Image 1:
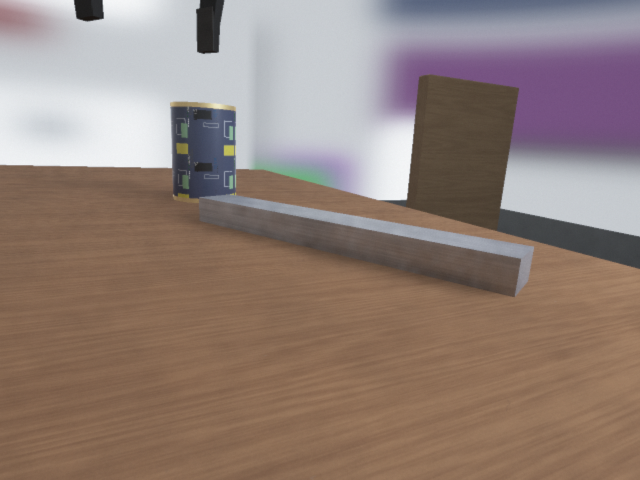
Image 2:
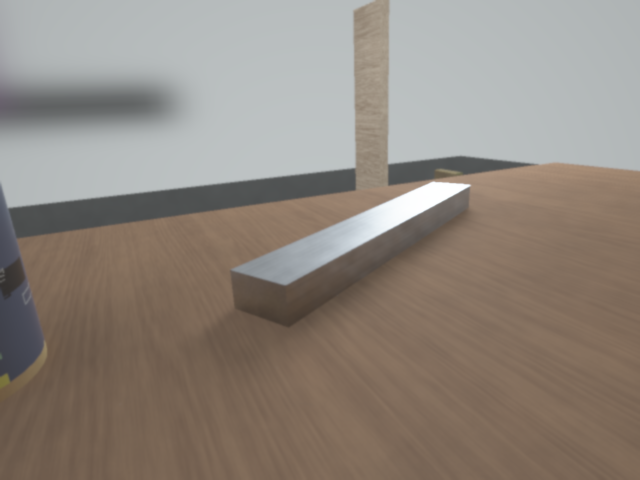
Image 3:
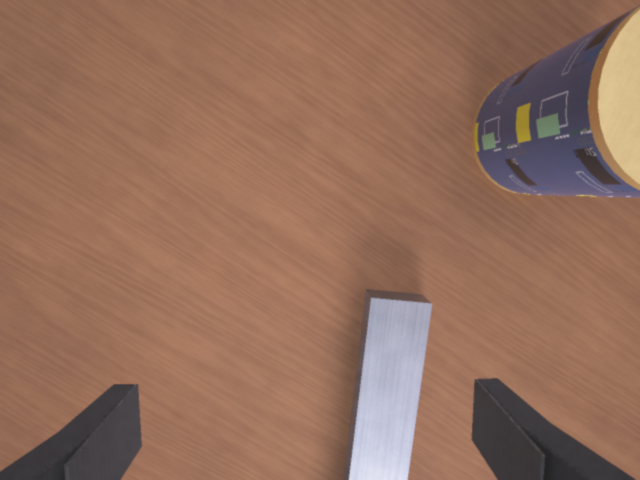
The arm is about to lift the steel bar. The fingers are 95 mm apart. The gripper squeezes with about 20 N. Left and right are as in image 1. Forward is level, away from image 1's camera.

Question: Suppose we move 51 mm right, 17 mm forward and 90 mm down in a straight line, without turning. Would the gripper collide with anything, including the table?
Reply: No.
